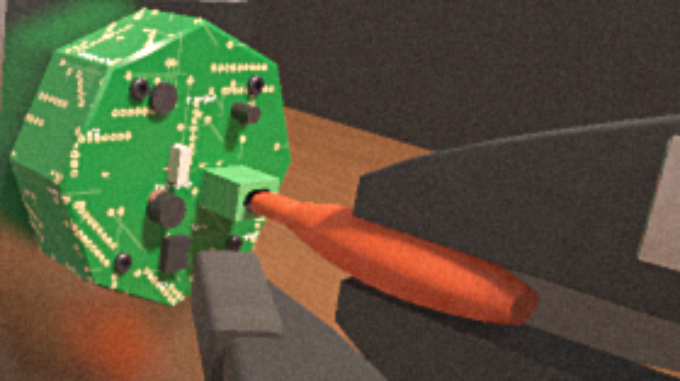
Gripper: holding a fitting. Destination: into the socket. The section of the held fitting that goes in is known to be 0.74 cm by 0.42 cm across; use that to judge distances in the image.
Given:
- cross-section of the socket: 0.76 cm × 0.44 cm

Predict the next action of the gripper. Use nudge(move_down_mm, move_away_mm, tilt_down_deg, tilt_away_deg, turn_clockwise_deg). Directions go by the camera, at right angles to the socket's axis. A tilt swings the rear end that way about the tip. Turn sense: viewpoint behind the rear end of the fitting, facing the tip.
nudge(0.0, -0.1, 0, 0, 0)
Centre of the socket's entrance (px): (257, 200)
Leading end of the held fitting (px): (263, 202)
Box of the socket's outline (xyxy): [244, 189, 270, 211]
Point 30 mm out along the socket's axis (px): (374, 247)
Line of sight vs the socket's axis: 48 degrees
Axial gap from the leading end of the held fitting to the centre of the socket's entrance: 1.6 mm
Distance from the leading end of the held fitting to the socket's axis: 0.1 mm
